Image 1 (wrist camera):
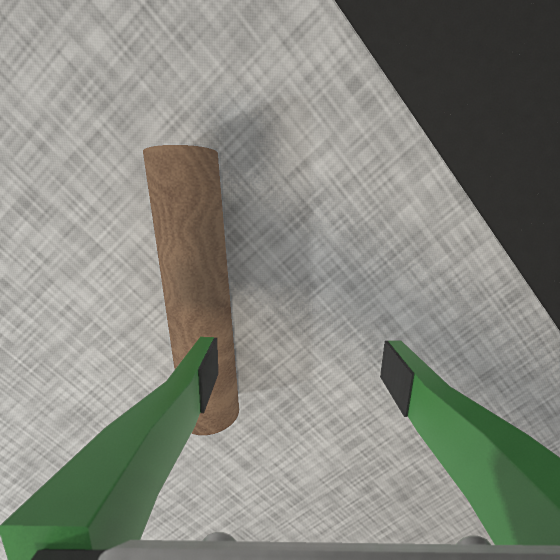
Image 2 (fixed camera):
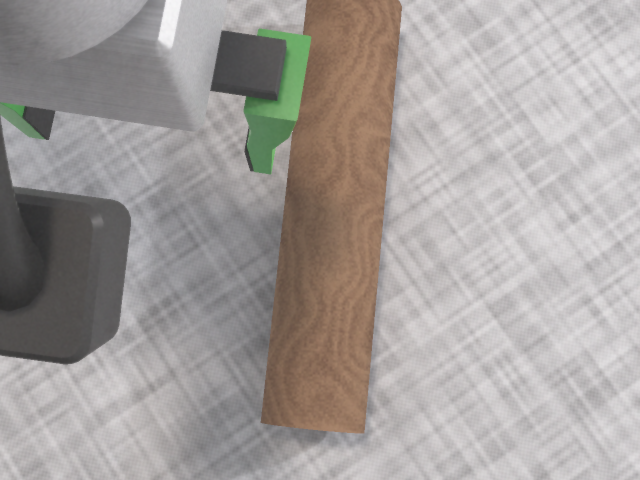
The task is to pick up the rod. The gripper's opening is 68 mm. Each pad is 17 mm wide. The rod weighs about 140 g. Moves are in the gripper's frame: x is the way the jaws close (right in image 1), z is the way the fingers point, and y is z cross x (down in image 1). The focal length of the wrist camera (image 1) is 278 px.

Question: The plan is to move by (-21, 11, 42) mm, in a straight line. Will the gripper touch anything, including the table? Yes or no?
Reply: No

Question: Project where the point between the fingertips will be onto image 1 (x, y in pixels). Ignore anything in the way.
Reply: (257, 335)

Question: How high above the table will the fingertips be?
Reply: 50 mm
